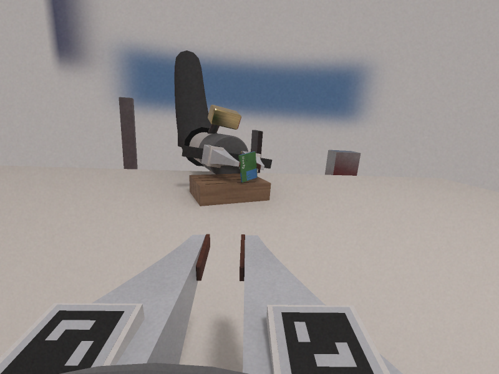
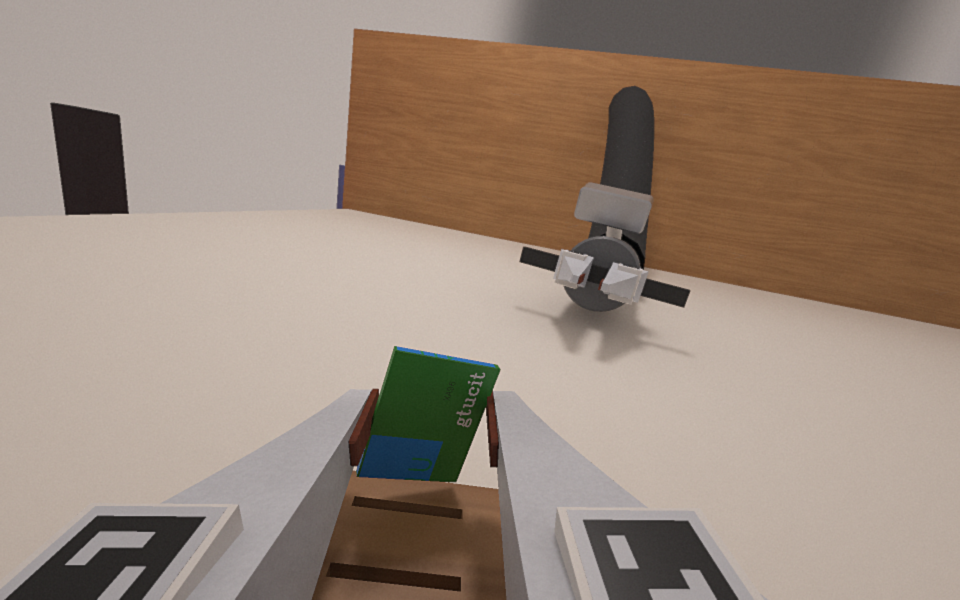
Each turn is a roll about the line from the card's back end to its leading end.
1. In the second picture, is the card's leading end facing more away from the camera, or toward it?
away
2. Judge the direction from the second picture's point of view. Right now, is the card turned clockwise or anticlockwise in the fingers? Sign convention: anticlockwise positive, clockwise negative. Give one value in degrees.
17
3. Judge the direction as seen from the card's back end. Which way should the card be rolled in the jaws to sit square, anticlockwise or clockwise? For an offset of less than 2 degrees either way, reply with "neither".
clockwise
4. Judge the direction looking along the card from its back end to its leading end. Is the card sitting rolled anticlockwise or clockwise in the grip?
anticlockwise
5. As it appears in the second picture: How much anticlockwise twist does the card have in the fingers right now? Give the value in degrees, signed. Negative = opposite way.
17
